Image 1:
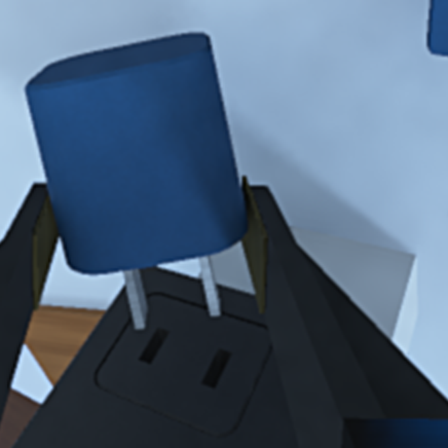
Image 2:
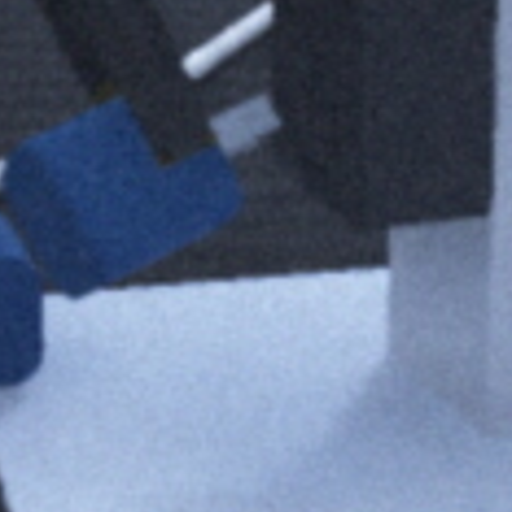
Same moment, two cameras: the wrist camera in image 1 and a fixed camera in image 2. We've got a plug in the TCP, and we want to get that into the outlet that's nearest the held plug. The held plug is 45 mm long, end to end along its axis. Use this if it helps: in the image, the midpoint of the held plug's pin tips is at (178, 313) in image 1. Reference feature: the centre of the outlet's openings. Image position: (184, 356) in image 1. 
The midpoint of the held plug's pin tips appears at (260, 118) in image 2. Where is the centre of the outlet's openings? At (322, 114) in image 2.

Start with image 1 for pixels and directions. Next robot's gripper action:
Swing the plug's tail end 19 deg towards the camera, pivoting on its tip. Roll it 30 deg clockwise, as seen from its tail end. Shift the plug 0.7 mm left and 0.8 mm away from the camera. Then push it straight in.
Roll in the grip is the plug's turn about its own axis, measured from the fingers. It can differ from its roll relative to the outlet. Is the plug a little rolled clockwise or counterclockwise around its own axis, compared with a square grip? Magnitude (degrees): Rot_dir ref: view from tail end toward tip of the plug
clockwise, 3 deg
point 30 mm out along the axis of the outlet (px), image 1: (153, 230)
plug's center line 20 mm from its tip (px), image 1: (153, 203)
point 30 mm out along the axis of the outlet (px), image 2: (165, 131)
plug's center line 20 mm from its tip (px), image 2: (169, 164)
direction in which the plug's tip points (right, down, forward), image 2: [0.81, -0.44, 0.40]
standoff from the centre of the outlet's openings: 11.5 mm
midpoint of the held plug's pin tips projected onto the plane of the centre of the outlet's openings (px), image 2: (319, 112)
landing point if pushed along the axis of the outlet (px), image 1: (189, 358)
